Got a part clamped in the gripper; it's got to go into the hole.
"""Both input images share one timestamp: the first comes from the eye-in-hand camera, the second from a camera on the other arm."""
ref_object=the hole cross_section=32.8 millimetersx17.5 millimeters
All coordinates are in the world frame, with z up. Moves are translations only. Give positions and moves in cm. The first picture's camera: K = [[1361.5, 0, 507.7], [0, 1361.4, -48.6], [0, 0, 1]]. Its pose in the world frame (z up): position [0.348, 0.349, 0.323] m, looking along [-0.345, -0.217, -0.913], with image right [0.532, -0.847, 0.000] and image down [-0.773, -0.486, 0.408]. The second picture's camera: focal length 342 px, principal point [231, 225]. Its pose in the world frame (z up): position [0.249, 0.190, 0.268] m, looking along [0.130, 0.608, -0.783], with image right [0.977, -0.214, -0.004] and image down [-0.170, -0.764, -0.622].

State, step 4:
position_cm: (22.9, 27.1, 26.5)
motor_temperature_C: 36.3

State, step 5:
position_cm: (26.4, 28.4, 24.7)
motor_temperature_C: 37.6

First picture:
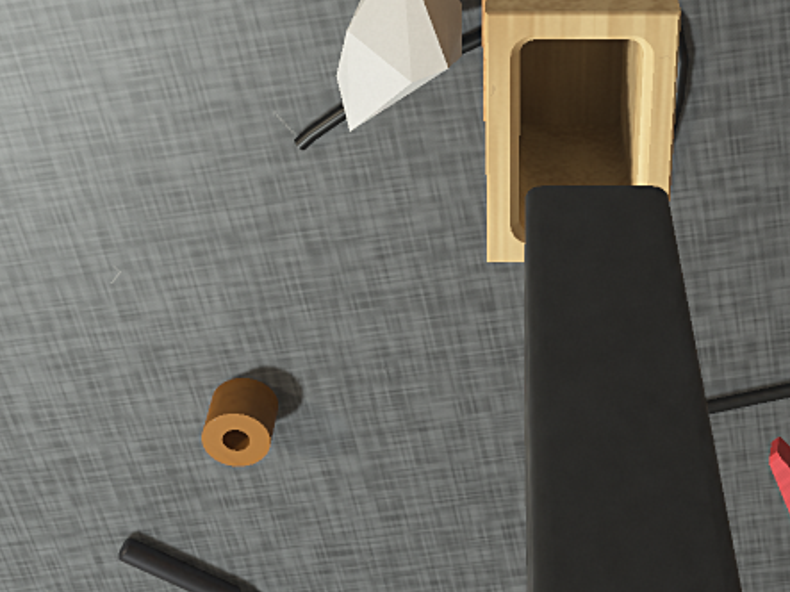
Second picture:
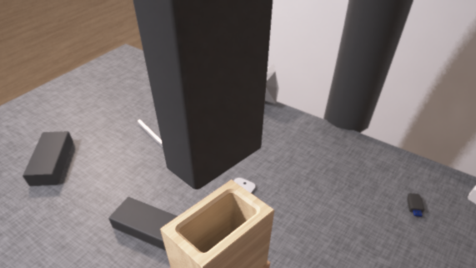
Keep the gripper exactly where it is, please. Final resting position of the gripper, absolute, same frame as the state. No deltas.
(26.4, 28.4, 24.7)
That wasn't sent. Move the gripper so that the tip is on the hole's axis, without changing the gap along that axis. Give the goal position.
(26.4, 28.4, 24.7)
